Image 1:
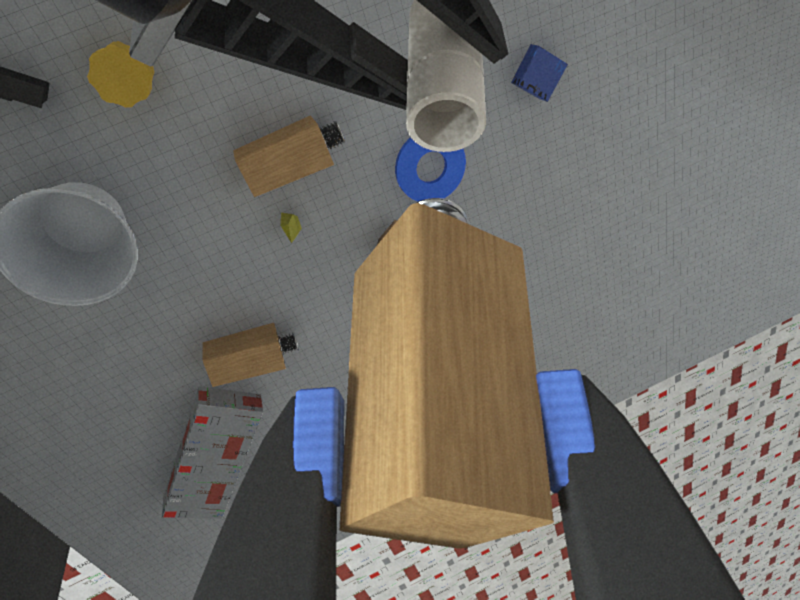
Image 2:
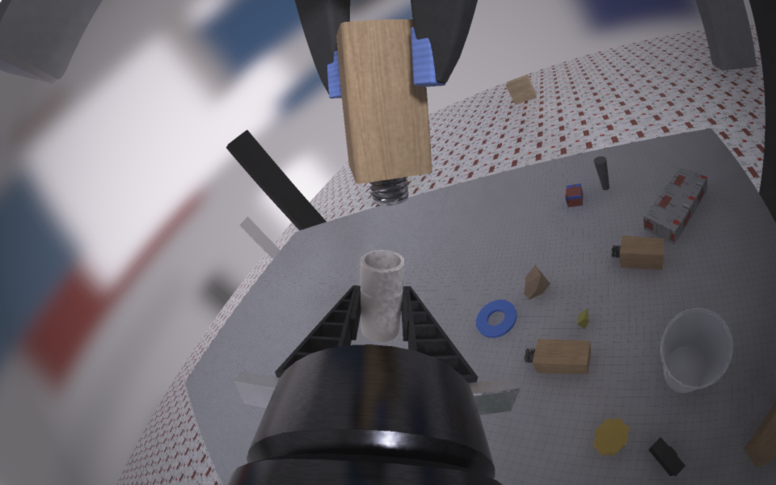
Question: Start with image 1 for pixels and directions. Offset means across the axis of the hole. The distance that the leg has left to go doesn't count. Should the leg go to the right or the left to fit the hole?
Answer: It should go to the right.

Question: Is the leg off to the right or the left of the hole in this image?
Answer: The left

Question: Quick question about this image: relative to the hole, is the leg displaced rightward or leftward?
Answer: It's displaced leftward.

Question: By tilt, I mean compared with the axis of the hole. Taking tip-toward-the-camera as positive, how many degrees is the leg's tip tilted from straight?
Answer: -9 degrees

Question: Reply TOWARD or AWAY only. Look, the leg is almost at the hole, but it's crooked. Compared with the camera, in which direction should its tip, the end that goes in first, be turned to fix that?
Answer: TOWARD
